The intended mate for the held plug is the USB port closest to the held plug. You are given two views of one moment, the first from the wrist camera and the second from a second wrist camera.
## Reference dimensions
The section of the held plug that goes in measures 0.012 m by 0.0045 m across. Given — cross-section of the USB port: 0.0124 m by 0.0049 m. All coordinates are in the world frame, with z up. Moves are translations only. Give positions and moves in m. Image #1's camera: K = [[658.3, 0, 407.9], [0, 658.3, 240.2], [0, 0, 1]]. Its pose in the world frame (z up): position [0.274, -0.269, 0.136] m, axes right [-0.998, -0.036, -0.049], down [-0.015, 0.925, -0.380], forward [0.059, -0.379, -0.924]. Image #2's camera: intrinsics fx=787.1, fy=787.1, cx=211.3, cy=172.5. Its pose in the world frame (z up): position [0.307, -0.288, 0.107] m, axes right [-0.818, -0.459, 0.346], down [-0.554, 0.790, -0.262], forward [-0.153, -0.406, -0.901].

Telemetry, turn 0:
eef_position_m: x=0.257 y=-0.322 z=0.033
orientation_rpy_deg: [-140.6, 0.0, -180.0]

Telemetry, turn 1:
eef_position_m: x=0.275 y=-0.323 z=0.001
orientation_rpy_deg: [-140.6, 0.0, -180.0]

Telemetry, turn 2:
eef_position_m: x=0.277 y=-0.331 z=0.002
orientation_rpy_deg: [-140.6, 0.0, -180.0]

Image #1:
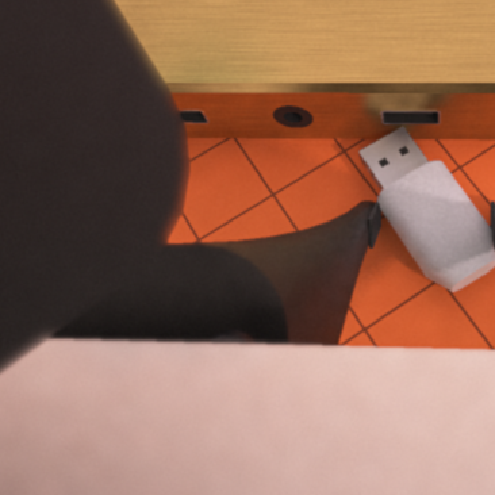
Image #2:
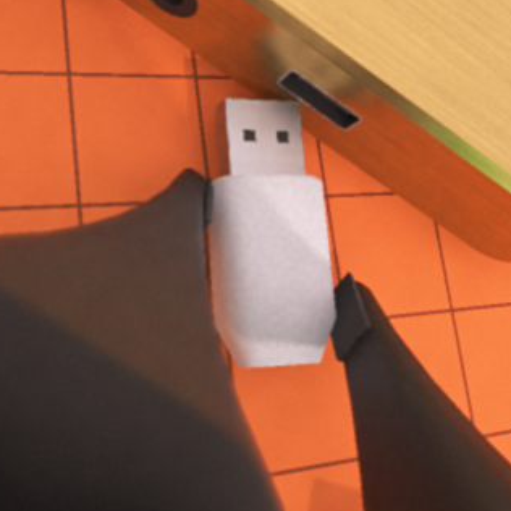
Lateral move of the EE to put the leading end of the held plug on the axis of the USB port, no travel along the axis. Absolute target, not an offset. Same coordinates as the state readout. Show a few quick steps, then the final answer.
Now at x=0.277 y=-0.331 z=0.002
Move by x=-0.007 y=0.000 z=0.005
x: 0.277 - 0.007 = 0.270
y: -0.331 + 0.000 = -0.331
z: 0.002 + 0.005 = 0.007
Answer: x=0.270 y=-0.331 z=0.007
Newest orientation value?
[-140.6, 0.0, -180.0]
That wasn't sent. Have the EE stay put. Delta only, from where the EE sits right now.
x=0.000 y=0.000 z=0.000
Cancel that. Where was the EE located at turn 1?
x=0.275 y=-0.323 z=0.001
